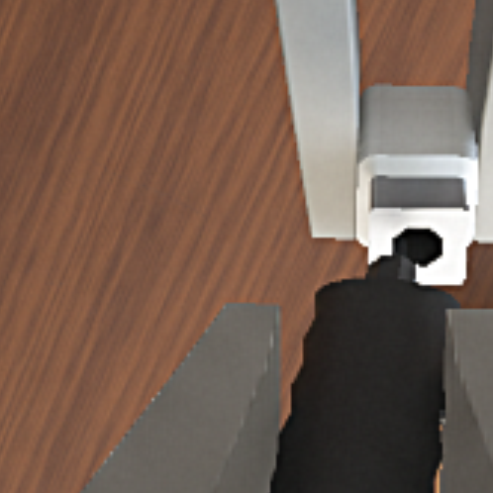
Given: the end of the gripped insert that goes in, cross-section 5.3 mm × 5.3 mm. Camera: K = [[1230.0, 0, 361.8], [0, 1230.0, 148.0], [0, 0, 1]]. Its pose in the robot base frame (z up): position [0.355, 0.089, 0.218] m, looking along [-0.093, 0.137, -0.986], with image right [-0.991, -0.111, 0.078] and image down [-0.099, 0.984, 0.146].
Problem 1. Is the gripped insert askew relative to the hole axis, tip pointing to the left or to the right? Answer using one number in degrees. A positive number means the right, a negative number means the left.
8
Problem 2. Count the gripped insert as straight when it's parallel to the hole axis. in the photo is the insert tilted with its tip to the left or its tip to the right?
right
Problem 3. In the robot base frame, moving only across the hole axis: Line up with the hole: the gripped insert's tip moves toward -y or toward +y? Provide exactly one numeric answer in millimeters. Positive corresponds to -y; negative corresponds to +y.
-1
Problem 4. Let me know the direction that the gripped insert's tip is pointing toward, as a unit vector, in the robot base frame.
[-0.16, -0.49, -0.86]
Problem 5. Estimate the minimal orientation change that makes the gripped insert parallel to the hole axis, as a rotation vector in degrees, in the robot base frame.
[1, -7, 4]
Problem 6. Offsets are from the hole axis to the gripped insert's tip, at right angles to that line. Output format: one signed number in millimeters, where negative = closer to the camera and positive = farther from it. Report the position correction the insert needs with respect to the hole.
2
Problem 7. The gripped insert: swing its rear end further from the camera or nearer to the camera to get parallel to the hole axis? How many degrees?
0°
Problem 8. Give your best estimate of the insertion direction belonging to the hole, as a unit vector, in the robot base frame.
[-0.03, -0.47, -0.88]
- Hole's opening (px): (417, 246)
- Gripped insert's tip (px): (393, 272)
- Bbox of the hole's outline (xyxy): [392, 227, 443, 265]
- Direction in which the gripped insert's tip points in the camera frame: [0.15, -0.59, 0.80]
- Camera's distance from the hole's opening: 13.7 cm
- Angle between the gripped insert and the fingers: 26°
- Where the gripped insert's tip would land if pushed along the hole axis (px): (392, 237)
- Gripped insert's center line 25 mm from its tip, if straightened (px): (394, 457)
